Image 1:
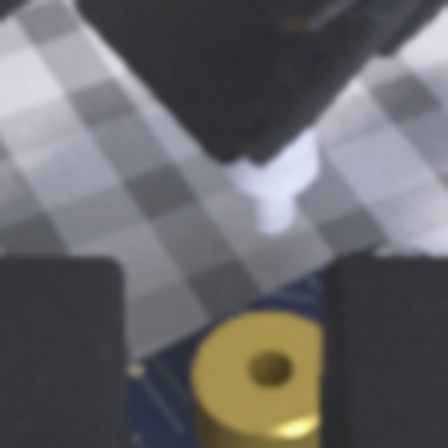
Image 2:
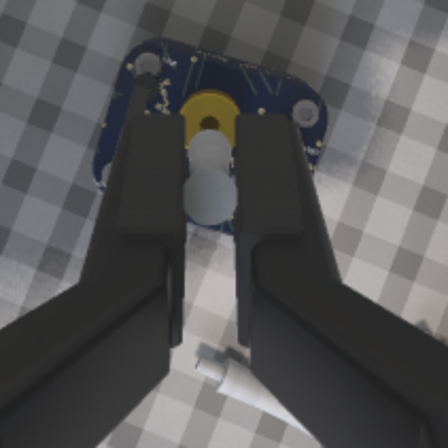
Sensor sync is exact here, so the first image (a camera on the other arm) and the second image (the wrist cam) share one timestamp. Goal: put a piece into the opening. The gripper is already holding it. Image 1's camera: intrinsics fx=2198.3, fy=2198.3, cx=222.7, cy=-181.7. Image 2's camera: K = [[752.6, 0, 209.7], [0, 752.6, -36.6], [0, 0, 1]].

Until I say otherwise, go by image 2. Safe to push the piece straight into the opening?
Yes. It's lined up and straight, so guide it straight in.
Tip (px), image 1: [270, 216]
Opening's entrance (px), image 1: [270, 369]
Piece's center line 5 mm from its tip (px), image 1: [270, 171]
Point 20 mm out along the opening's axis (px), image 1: [270, 202]
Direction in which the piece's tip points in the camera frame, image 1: [0.01, 0.80, 0.60]
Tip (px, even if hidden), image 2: [209, 144]
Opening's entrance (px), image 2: [209, 125]
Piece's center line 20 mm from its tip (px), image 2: [209, 171]
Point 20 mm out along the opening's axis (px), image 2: [209, 146]
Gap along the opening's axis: 18.5 mm
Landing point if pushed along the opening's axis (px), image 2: [209, 125]
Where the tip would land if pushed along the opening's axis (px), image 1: [270, 369]
